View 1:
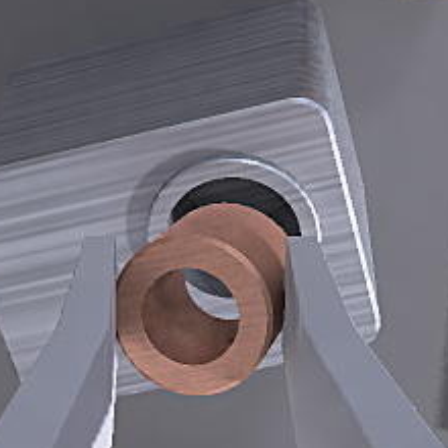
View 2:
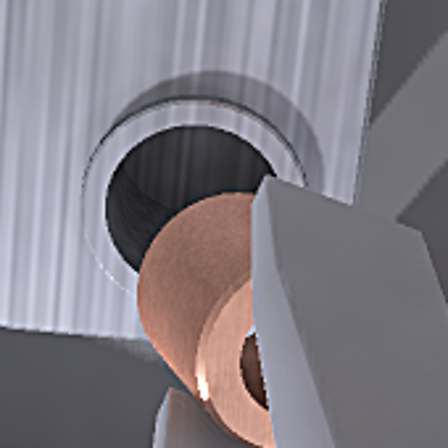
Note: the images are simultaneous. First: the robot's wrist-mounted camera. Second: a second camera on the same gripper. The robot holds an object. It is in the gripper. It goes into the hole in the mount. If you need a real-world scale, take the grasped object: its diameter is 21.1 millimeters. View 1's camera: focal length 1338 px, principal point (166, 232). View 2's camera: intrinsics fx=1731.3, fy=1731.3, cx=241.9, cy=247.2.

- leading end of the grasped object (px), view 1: (227, 276)
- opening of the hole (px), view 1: (232, 239)
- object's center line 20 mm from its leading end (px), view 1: (194, 312)
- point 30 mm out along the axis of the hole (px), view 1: (225, 340)
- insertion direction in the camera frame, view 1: [0.08, -0.45, 0.89]
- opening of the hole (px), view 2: (194, 210)
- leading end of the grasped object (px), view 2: (230, 286)
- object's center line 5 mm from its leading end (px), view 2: (245, 300)
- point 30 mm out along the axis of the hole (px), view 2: (191, 312)
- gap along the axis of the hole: 19.8 mm
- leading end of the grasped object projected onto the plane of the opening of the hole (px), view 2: (229, 221)
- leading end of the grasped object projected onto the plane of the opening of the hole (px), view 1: (232, 214)
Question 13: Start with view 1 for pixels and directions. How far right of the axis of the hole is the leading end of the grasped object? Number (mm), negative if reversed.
-0.4
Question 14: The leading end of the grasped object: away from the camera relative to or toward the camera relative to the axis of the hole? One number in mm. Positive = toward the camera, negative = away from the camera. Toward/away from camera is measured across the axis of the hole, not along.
4.4
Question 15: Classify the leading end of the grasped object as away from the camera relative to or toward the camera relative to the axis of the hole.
toward
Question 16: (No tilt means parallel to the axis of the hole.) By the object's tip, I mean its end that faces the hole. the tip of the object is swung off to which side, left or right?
right
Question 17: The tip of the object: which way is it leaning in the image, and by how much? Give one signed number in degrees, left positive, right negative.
-11°
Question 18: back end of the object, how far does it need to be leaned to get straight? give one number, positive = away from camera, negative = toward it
+15°
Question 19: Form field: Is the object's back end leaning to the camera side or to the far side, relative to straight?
The back end leans 15° to the camera side.
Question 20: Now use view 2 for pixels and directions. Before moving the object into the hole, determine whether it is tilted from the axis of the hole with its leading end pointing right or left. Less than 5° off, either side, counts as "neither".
left
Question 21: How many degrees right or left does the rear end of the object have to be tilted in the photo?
18° left.
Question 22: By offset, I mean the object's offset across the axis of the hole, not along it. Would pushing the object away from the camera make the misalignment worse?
Yes
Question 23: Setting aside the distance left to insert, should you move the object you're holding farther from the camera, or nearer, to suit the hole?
Nearer
